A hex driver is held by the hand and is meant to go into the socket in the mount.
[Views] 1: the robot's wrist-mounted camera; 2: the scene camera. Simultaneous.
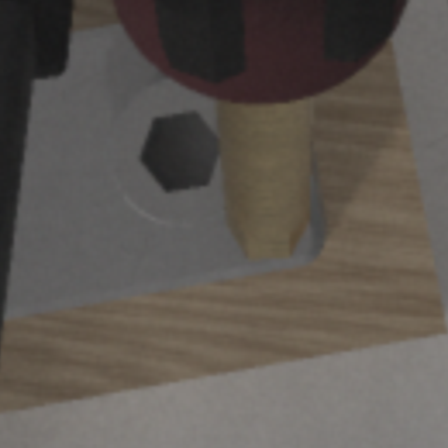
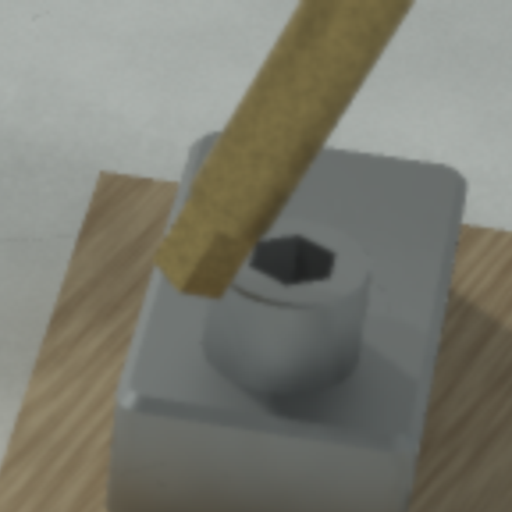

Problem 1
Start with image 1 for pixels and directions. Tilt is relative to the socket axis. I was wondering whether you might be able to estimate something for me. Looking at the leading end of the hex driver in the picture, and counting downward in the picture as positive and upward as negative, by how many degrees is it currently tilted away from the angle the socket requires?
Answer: +21.1°
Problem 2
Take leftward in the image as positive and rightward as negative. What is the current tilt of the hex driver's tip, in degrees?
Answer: 3.0°
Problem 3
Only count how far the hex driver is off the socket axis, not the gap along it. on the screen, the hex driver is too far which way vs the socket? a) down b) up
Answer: a
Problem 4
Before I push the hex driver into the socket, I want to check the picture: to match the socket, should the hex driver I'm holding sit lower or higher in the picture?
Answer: higher
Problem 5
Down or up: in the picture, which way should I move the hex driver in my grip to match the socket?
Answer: up
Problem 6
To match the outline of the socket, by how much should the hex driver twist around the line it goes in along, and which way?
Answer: Anticlockwise, 7.9°.
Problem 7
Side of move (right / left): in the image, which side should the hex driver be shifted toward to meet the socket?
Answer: Left
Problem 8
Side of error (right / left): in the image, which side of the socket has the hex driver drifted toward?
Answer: Right
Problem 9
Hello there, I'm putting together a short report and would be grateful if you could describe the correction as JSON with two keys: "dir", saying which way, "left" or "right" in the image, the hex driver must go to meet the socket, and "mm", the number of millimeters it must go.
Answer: {"dir": "left", "mm": 10}
